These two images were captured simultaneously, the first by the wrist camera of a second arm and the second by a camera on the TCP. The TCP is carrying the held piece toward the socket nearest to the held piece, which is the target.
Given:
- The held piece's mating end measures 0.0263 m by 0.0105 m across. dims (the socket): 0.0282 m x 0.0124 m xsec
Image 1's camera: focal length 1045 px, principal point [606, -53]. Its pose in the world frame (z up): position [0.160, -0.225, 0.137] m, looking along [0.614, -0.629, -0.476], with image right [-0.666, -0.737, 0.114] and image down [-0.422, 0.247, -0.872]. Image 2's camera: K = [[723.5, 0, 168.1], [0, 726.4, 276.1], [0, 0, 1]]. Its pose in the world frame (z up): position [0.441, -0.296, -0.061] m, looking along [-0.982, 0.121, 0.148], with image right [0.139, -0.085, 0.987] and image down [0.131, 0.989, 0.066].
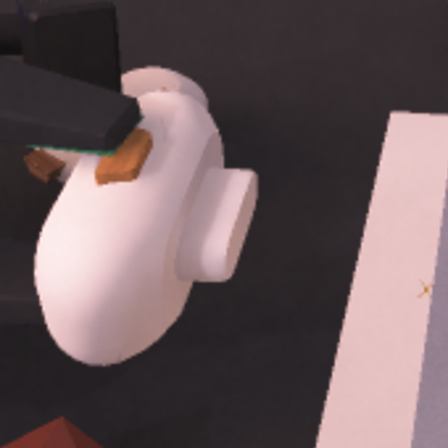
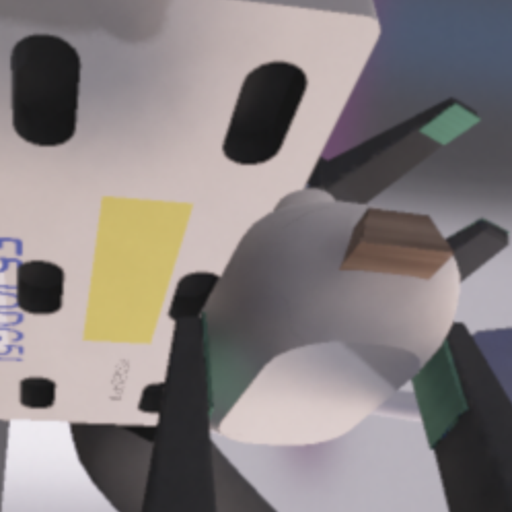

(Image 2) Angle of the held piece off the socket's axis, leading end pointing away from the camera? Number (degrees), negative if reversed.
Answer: 0

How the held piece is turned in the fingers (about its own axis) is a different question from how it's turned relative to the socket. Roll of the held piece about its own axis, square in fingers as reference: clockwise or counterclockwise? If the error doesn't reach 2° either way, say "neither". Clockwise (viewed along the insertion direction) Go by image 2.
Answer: clockwise

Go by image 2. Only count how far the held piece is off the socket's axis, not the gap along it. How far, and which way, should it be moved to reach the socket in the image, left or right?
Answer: 1.9 mm left

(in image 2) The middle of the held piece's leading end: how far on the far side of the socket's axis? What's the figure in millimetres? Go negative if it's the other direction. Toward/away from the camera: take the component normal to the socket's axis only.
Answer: 2.2

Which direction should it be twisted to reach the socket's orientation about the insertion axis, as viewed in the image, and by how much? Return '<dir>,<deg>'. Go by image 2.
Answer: counterclockwise,4

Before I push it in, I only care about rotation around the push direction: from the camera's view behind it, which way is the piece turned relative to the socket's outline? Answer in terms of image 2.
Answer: Clockwise
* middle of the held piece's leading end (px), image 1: [242, 224]
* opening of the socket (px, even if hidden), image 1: [374, 235]
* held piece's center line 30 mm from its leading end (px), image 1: [89, 215]
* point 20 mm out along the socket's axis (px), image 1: [276, 230]
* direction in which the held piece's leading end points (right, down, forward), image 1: [0.99, 0.08, 0.09]
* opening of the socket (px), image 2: [262, 117]
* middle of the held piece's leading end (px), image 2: [288, 233]
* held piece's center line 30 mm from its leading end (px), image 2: [310, 390]
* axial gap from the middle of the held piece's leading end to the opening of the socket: 26.5 mm
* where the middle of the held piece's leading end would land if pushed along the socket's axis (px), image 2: [273, 123]
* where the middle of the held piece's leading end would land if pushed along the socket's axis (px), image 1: [373, 231]

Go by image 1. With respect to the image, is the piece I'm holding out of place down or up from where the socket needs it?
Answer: up

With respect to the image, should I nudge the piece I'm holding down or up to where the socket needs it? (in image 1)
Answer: down

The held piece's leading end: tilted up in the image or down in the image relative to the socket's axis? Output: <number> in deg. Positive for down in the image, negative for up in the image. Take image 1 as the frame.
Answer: 0
